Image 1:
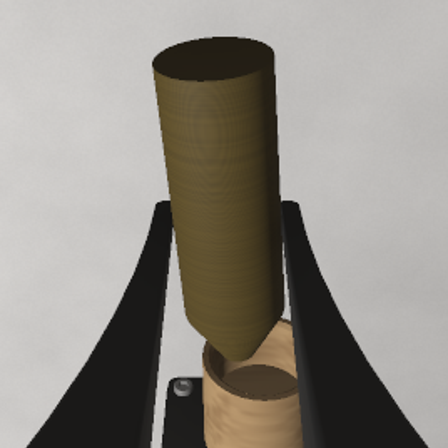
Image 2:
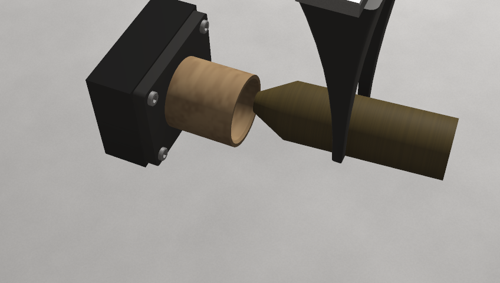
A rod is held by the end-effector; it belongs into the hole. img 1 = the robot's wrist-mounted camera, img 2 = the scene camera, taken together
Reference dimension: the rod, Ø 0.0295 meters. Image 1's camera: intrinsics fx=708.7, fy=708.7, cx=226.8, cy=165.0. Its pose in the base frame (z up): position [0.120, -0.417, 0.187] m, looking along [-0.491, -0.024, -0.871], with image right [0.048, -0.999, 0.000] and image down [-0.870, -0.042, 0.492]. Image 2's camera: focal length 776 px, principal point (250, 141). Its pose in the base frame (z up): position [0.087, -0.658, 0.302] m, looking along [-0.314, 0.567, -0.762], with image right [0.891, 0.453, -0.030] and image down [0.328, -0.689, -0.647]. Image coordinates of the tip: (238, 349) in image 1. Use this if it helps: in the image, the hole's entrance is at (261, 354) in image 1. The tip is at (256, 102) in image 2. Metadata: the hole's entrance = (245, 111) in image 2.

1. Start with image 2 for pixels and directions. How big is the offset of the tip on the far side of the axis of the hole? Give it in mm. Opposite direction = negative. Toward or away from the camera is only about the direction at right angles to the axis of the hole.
+4.2
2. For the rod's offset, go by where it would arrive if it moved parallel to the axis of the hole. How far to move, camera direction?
4.2 mm toward the camera.
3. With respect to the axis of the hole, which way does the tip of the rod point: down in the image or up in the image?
down
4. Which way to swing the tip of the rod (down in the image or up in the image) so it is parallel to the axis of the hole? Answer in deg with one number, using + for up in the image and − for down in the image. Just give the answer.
+3
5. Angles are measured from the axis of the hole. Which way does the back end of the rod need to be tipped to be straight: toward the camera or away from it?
The back end needs to be tipped toward the camera.
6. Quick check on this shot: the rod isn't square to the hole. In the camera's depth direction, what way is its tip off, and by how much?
Toward the camera, 3°
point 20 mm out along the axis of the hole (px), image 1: (263, 304)
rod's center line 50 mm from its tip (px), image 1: (226, 212)
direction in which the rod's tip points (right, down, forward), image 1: [0.07, 0.87, 0.49]
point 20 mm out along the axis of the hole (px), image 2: (283, 123)
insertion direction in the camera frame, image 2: [-0.91, -0.29, 0.29]
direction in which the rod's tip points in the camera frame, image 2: [-0.94, -0.24, 0.24]
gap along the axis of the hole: 2.7 mm
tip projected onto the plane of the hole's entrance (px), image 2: (251, 100)
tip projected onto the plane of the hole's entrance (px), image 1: (238, 355)
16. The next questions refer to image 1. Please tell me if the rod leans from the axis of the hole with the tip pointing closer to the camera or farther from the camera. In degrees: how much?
0°
